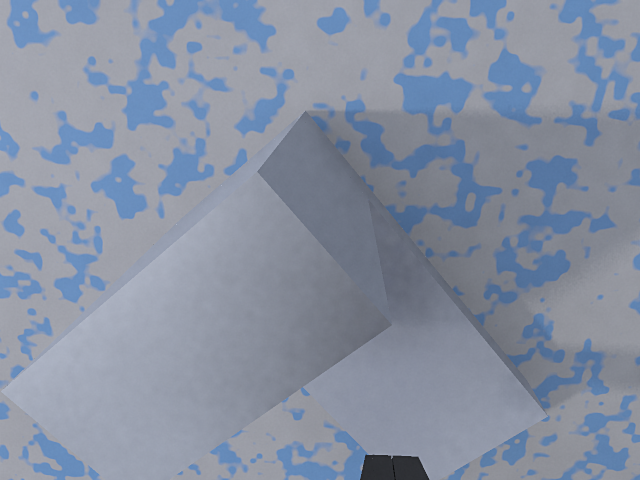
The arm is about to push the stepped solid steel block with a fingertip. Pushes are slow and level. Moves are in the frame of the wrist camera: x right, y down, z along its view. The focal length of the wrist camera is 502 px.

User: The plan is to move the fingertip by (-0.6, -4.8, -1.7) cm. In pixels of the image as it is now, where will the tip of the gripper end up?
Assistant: (364, 188)

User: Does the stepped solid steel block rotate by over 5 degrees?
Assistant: Yes.

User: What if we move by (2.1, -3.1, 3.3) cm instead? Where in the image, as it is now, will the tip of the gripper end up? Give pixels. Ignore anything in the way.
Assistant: (459, 279)

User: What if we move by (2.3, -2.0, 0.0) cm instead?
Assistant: (522, 361)

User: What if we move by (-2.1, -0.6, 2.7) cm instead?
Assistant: (280, 394)

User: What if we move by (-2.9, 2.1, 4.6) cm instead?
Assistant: (257, 474)

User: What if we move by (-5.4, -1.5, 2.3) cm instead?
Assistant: (129, 357)
